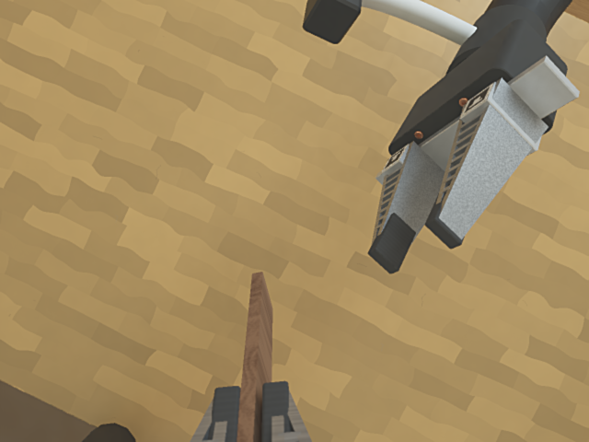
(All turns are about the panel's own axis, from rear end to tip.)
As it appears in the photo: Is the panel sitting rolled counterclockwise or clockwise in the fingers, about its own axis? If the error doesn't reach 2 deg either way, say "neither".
counterclockwise

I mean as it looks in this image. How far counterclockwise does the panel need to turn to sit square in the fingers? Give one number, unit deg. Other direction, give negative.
-7

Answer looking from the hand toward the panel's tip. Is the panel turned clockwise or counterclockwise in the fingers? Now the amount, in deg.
counterclockwise, 7 deg

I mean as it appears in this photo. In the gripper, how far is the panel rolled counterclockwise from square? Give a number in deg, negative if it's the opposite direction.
7
